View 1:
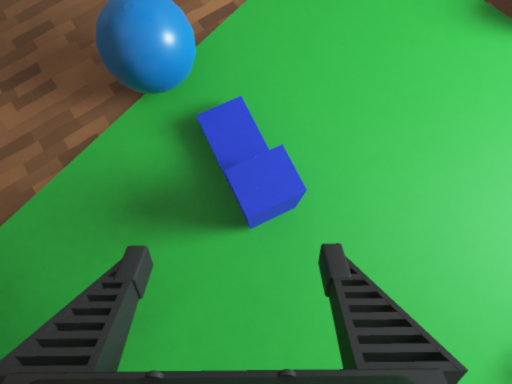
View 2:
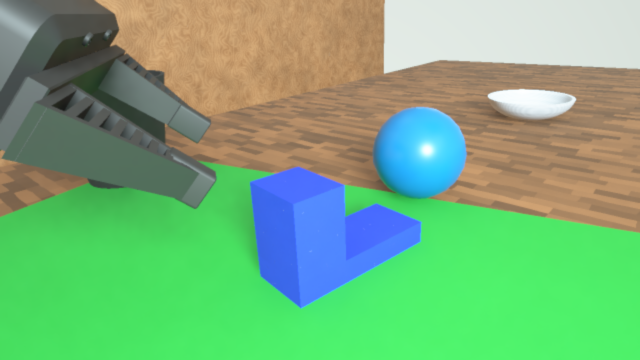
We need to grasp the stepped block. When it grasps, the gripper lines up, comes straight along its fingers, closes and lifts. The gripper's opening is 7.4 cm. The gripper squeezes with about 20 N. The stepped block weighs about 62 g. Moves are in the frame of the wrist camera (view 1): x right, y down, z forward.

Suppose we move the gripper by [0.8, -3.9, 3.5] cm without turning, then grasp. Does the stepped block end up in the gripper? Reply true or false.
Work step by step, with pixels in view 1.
Open fingertips: [187, 172] and [321, 171]
Their height above the table: 3.8 cm
Way in: clear.
The fingers overlap it by 2.6 cm from their tips.
Width at the pads: 4.0 cm
Once gripped, the pads press on it head-on.
Weight: about 62 g
Center of mass: [254, 174]
The pads can hold that.
Answer: true

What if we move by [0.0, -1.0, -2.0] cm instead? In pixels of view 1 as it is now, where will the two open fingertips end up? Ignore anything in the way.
[132, 239] and [330, 236]

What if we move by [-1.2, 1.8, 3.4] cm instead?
[150, 275] and [285, 273]

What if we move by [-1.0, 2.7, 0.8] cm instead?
[134, 309] and [293, 307]

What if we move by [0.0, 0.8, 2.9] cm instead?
[169, 259] and [308, 257]

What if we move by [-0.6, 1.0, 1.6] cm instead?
[149, 269] and [300, 267]

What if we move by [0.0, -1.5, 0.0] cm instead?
[151, 220] and [319, 218]

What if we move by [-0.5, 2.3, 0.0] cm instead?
[138, 307] and [306, 305]

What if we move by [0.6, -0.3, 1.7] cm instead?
[175, 243] and [324, 241]
